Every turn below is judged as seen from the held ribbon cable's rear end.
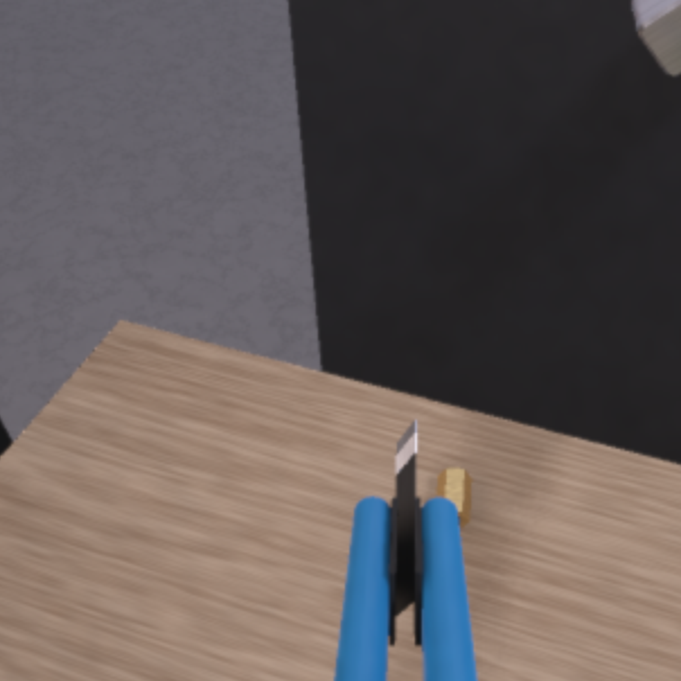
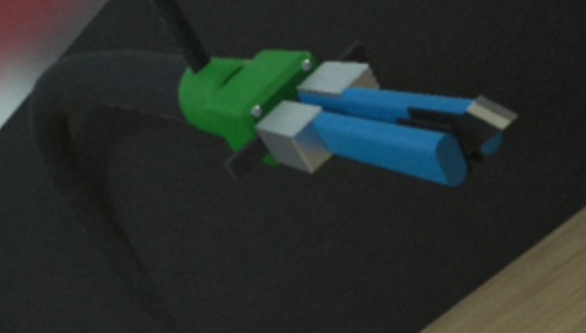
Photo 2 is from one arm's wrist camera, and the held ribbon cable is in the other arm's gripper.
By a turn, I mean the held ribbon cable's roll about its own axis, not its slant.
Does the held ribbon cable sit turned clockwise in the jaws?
yes
